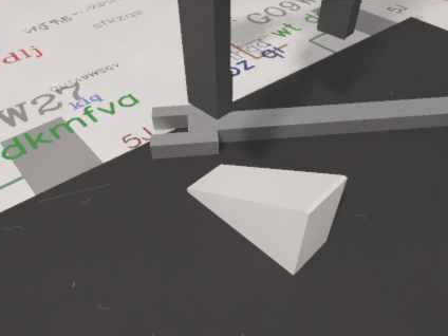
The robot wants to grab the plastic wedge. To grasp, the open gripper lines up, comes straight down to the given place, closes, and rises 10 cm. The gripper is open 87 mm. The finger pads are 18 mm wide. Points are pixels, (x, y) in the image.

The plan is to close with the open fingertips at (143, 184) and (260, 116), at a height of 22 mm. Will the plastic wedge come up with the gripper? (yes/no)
no
